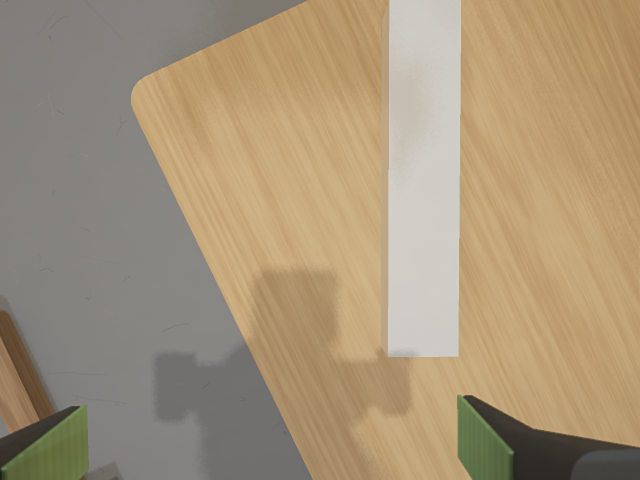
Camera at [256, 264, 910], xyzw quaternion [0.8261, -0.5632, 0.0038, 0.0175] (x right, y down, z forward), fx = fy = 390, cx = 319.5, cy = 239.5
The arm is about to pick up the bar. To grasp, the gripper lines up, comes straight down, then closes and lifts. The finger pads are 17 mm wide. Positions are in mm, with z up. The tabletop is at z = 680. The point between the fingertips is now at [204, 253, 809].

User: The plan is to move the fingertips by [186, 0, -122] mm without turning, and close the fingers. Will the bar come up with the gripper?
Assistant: Yes.

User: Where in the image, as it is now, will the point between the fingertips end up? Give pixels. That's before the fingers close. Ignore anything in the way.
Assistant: [413, 17]
